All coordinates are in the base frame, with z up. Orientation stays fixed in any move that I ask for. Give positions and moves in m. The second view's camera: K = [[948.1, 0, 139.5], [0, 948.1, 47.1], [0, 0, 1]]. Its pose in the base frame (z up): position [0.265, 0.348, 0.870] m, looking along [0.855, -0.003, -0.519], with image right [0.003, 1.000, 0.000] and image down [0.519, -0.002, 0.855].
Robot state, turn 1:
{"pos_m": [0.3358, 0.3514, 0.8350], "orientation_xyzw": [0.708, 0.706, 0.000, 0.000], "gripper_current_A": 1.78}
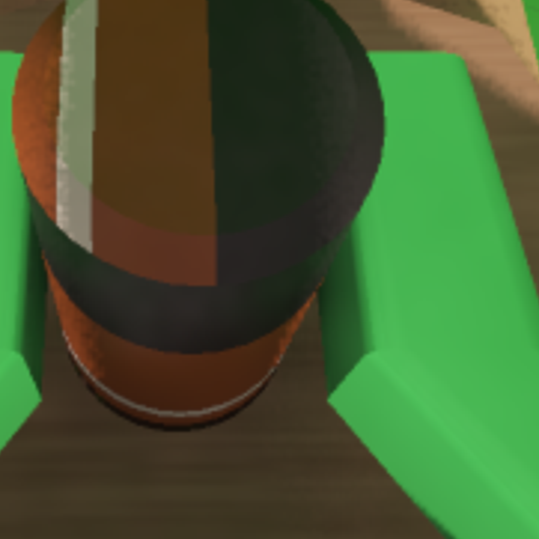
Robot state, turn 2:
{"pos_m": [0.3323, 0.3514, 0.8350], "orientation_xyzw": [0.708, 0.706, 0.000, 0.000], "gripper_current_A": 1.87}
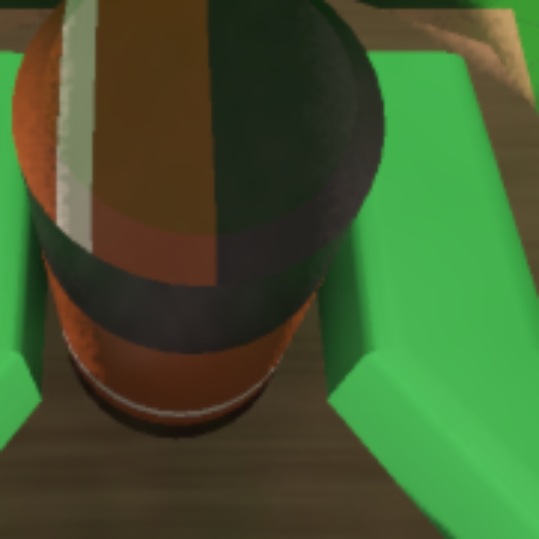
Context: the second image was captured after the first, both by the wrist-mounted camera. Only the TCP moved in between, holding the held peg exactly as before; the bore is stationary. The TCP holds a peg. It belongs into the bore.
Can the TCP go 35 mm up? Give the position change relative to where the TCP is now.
[0.0000, 0.0000, 0.0350]
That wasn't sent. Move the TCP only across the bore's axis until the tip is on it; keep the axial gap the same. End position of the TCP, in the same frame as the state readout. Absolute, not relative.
[0.3323, 0.3514, 0.8350]
